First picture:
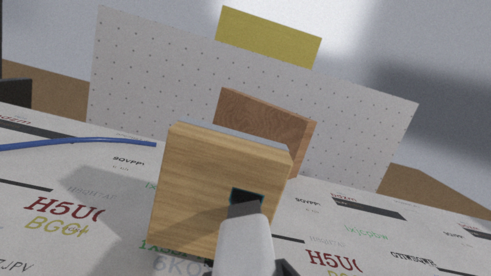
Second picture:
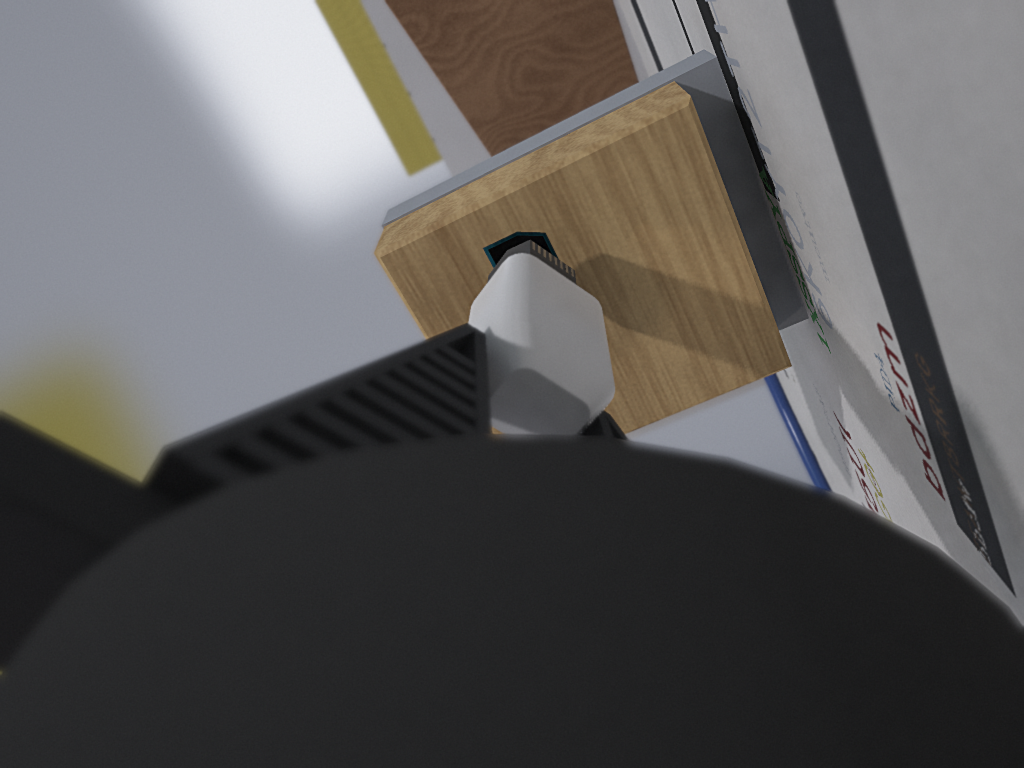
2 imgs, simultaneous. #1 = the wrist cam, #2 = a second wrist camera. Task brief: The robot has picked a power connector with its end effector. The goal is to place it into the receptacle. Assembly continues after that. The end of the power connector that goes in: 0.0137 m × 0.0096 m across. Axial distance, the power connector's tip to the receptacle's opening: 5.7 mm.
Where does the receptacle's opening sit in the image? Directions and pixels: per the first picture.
x=245, y=201

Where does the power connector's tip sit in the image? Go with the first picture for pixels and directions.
x=246, y=211

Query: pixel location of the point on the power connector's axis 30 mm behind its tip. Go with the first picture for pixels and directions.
x=246, y=262

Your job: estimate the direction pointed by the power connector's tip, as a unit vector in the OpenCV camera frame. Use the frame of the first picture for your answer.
[0.00, -0.25, 0.97]

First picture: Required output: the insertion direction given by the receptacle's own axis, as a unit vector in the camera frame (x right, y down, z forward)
[0.01, -0.28, 0.96]

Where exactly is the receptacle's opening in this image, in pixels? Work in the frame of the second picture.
x=529, y=270

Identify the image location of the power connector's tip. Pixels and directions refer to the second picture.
x=536, y=275

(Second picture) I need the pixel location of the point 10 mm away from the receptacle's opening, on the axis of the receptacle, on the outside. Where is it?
x=531, y=292

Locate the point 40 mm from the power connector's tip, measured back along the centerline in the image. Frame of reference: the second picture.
x=536, y=392

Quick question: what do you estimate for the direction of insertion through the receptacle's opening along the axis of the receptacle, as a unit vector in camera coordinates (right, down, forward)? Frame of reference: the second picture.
[0.00, -0.48, 0.88]

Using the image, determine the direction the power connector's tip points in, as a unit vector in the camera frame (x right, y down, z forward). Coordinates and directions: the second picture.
[0.03, -0.50, 0.87]

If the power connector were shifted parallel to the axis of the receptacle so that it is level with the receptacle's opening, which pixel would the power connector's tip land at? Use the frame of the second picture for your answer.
x=535, y=263

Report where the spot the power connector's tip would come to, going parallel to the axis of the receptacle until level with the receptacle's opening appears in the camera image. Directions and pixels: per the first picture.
x=246, y=204

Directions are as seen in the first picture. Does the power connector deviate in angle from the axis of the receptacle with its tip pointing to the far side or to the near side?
Far side

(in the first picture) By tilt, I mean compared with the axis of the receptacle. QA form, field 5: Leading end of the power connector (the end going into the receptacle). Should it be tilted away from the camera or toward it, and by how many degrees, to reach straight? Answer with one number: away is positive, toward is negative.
-2.0°

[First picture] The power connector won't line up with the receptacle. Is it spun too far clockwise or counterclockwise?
It's spun 28.2° too far counterclockwise.

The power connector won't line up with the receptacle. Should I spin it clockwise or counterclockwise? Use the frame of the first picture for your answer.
Spin it 28.2° clockwise.

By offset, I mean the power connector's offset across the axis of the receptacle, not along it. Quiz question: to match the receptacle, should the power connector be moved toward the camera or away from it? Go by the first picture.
Toward it

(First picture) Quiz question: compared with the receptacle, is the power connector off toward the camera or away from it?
Away from it
